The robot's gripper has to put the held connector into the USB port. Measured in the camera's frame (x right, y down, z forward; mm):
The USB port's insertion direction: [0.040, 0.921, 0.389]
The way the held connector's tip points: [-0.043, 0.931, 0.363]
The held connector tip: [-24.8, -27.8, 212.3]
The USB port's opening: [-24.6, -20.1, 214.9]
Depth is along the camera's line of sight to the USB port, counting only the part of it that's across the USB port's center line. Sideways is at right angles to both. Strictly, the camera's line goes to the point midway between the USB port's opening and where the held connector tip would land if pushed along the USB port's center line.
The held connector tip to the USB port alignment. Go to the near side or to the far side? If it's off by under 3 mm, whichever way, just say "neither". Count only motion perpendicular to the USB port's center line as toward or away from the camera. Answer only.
neither

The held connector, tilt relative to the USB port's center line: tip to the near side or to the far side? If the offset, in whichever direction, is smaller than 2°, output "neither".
neither

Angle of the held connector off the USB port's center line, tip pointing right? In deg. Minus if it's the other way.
-5
